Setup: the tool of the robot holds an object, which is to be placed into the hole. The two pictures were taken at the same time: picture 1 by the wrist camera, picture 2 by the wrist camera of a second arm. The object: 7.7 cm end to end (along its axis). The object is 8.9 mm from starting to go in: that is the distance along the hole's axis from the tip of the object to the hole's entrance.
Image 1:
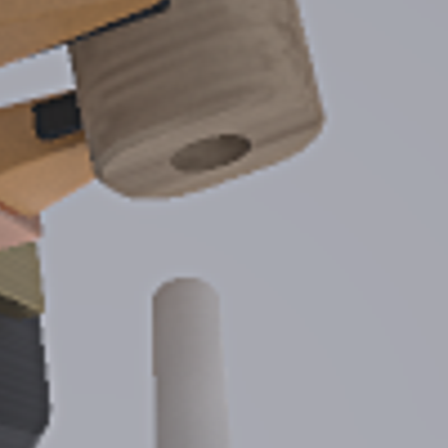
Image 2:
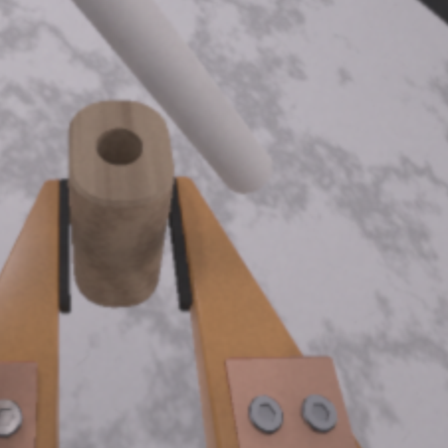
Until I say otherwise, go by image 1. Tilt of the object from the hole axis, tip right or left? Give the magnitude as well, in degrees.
Right, 5.3°

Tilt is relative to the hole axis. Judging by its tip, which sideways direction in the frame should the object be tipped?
Left

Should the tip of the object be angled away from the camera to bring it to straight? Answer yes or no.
no

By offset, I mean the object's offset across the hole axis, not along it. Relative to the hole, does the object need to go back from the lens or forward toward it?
Forward toward the lens, 22.9 mm.

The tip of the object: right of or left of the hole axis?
Left
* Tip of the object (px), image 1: [185, 303]
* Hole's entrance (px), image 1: [210, 154]
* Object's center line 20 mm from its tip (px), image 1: [191, 417]
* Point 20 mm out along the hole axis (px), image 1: [249, 327]
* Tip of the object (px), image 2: [248, 171]
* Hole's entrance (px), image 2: [119, 146]
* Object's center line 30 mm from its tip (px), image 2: [156, 55]
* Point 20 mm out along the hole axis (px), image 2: [122, 71]
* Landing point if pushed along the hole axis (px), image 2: [239, 201]
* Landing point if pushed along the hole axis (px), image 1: [171, 237]
